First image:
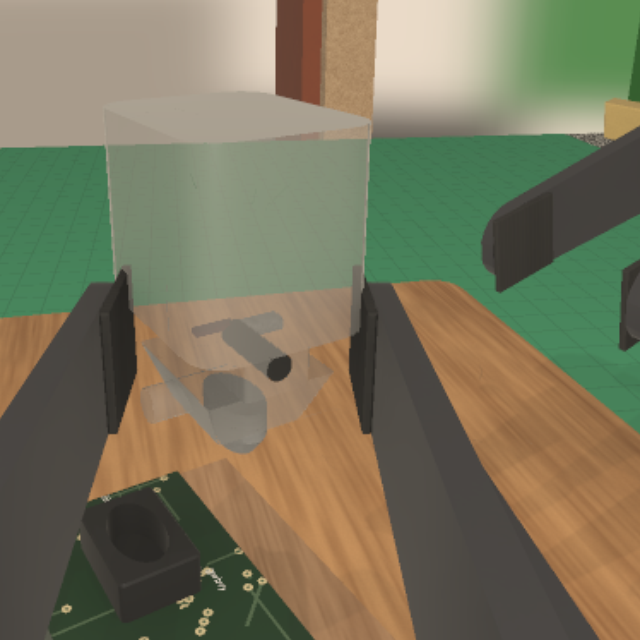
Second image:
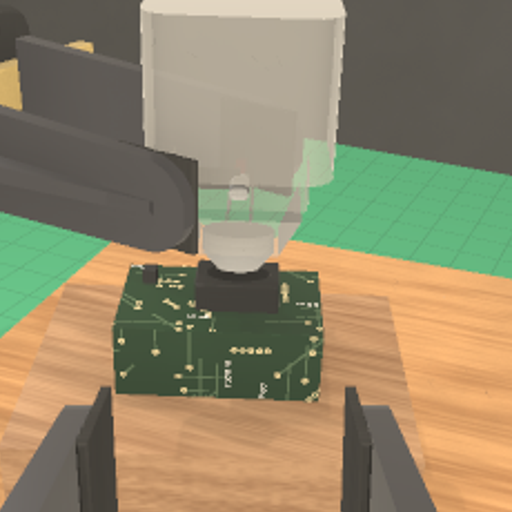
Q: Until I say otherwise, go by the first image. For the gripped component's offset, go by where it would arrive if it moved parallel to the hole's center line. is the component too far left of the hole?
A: no
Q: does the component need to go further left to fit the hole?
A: yes
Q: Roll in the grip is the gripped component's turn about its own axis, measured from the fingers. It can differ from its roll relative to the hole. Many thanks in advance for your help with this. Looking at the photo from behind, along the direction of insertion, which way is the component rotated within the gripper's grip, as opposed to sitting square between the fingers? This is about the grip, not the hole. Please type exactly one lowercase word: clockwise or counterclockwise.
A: counterclockwise
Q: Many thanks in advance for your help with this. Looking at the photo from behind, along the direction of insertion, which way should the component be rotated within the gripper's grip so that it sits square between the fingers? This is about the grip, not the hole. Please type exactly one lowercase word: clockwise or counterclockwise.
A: clockwise
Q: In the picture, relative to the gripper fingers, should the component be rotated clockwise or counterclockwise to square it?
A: It should be rotated clockwise.
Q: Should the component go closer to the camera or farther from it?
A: Closer
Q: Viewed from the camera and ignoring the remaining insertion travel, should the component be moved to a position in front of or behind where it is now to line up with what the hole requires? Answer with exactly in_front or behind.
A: in_front
